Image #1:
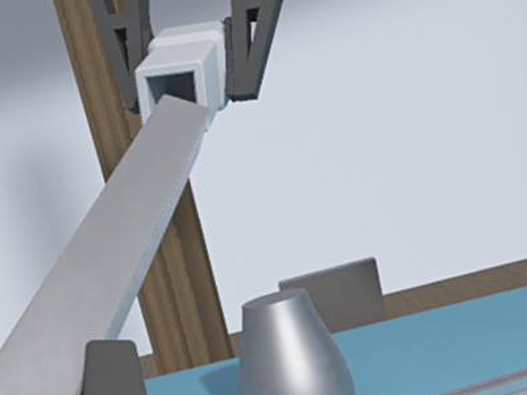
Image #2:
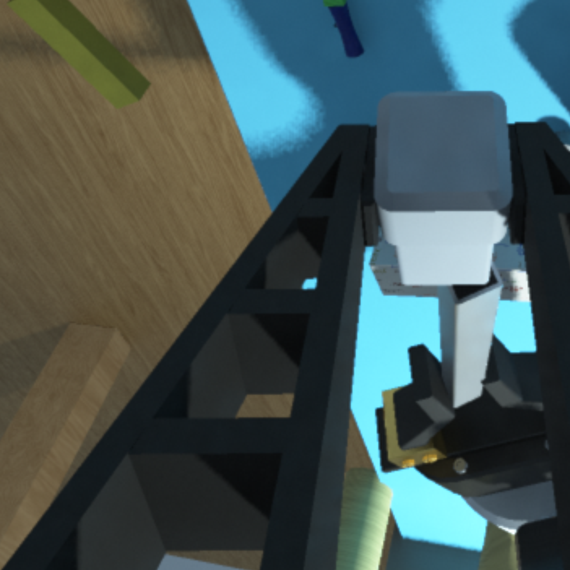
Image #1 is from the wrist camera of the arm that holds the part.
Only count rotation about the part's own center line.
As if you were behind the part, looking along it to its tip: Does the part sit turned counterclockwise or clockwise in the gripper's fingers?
Clockwise
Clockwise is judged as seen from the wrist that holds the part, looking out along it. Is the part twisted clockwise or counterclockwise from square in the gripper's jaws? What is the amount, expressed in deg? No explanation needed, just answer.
Clockwise, 13 degrees
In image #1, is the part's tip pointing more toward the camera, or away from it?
Away
